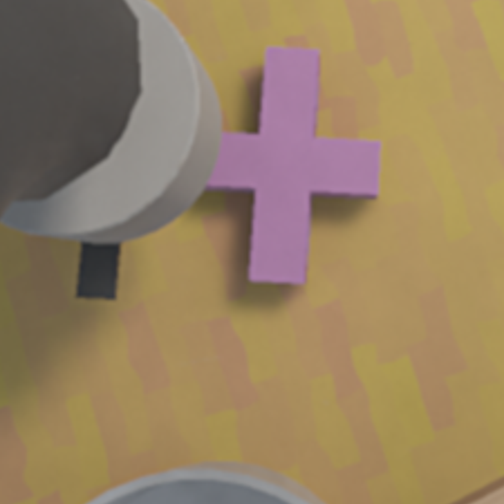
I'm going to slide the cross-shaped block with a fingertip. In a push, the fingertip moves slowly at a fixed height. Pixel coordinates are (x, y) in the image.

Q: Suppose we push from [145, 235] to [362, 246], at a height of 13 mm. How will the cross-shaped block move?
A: It slides, and turns counterclockwise by about 50° (seen from above).
